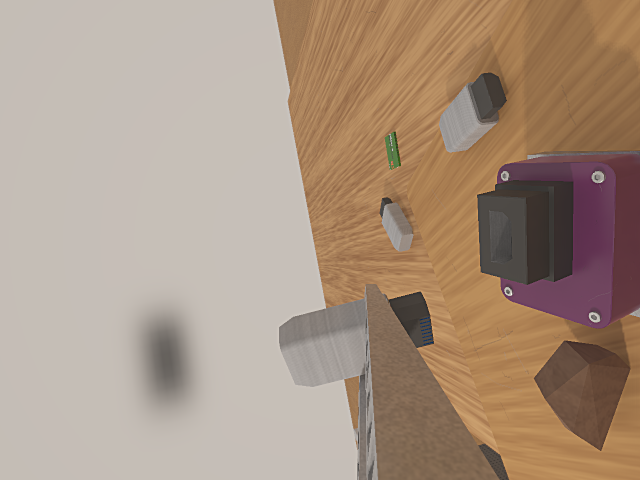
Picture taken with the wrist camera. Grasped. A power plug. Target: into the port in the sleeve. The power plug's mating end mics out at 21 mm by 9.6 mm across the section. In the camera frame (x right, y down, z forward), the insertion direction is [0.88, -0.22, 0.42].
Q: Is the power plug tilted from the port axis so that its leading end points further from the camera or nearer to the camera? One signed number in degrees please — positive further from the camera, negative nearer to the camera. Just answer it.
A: -27
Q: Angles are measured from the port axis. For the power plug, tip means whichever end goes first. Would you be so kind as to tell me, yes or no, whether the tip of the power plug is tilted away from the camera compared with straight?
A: No
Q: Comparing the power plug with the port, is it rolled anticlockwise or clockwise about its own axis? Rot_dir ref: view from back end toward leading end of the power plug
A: Clockwise
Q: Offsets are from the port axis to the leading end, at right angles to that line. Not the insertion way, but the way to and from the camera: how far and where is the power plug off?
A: 9.8 mm too far from the camera
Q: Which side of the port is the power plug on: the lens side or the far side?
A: the far side
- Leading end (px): [428, 320]
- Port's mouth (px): [500, 238]
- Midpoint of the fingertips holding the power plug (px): [367, 324]
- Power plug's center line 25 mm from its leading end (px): [362, 337]
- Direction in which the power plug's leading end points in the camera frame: [0.97, -0.26, -0.04]
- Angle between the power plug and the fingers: 86°
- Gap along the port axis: 40.4 mm
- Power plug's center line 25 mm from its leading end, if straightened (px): [372, 342]
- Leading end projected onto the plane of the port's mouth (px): [503, 290]
